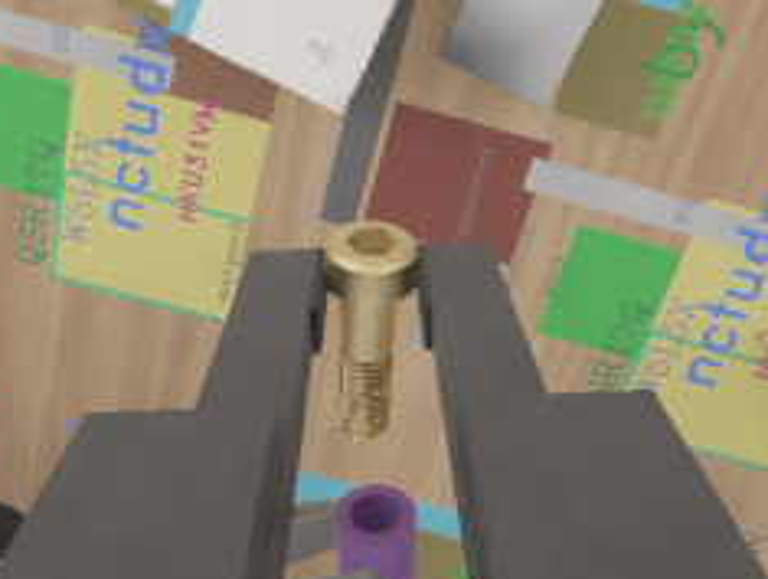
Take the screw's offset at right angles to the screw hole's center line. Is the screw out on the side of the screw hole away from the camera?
Yes
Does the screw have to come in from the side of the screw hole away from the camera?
Yes
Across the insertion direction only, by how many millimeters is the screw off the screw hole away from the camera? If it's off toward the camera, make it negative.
+4 mm
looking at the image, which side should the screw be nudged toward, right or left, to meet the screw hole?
right
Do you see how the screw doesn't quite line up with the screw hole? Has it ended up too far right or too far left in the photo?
It's ended up too far left.
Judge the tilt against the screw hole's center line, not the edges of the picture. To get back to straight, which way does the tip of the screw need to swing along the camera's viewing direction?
Toward the camera
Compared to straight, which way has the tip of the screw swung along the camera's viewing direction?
Away from the camera
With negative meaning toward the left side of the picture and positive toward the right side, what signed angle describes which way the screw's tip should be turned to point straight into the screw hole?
+3.3°
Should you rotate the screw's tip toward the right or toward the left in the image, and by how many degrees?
Toward the right, 3.3°
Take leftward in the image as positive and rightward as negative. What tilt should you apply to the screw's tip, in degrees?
-3.3°
